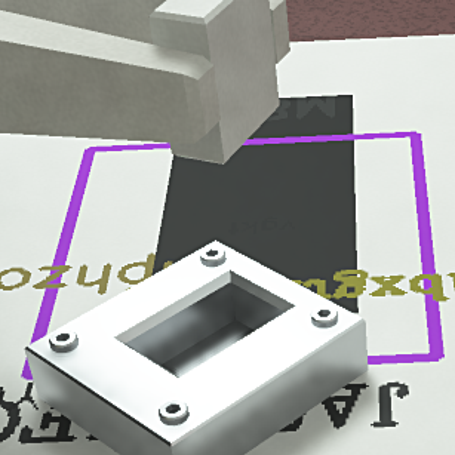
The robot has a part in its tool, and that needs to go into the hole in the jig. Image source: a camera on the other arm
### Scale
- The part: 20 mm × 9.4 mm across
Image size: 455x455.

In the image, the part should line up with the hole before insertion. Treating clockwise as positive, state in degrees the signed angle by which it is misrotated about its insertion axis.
-21.1°

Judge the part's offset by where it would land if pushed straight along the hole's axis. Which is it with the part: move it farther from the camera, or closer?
Move it farther from the camera, 10.2 mm.

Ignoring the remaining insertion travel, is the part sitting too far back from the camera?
No.

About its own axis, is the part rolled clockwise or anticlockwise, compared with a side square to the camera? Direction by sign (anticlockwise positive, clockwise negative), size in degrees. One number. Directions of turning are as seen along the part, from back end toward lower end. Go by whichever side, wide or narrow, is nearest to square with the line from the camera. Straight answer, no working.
-30.6

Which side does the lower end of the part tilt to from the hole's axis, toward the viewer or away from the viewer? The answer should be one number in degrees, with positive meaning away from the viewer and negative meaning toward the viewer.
0.0

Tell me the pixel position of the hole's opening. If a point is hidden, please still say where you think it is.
(205, 321)

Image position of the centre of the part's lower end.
(227, 132)

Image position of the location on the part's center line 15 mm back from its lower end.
(215, 41)

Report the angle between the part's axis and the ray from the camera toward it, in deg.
62.9°

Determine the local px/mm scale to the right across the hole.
5.3

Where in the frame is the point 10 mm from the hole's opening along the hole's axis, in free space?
(198, 277)

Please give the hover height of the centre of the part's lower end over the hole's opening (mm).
42.9 mm

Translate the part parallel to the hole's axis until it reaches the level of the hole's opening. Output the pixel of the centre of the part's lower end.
(255, 347)
